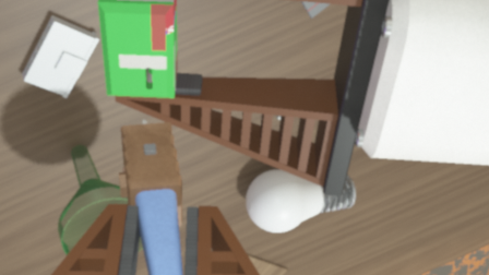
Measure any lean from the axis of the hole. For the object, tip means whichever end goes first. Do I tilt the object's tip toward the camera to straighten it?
Yes.

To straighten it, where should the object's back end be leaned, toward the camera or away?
It should be leaned away from the camera.

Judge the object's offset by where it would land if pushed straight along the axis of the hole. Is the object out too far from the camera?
No

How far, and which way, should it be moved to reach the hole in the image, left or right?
0.7 mm left

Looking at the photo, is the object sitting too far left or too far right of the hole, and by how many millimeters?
Too far right, 0.7 mm

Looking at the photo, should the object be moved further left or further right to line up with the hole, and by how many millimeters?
Further left, 0.7 mm

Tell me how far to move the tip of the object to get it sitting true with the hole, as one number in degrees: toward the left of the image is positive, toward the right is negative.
-10°

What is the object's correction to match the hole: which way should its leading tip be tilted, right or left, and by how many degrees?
Right, 10 degrees
